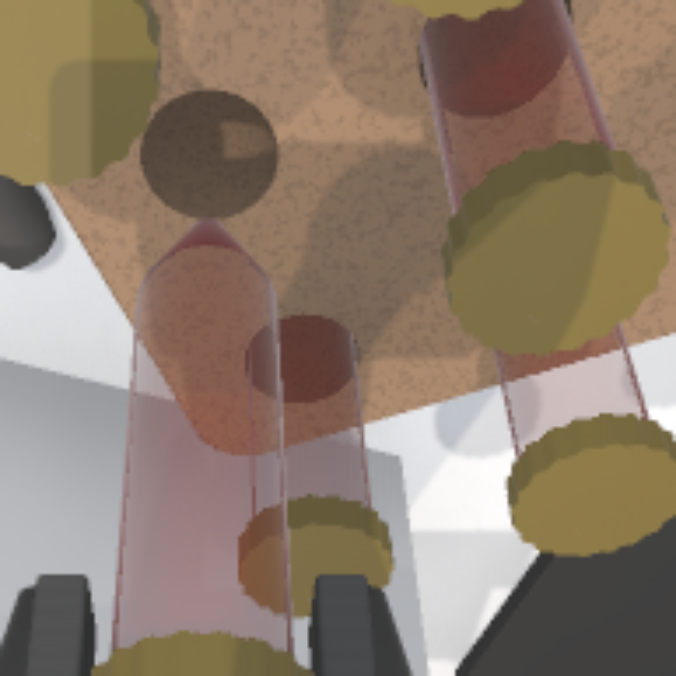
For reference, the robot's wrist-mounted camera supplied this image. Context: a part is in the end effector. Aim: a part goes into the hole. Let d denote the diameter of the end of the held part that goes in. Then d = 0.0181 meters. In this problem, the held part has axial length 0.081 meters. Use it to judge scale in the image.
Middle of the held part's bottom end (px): [207, 233]
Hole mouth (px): [209, 158]
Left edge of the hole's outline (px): [140, 157]
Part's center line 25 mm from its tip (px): [206, 352]
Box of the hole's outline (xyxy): [140, 89, 278, 219]
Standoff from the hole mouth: 11.5 mm
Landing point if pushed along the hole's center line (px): [207, 183]
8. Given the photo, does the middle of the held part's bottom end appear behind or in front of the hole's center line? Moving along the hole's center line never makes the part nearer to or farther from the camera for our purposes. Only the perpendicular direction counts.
Behind
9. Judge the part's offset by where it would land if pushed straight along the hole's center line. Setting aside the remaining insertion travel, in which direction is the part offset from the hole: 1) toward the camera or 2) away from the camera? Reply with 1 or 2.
2
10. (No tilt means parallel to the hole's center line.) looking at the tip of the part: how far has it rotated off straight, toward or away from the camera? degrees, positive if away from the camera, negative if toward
+2°
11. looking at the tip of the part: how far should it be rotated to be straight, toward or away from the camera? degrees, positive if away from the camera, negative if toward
-2°
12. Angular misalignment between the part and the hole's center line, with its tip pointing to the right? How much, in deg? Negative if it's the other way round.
0
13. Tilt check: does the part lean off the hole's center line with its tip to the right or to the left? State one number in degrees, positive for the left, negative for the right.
0
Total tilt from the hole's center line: 2°
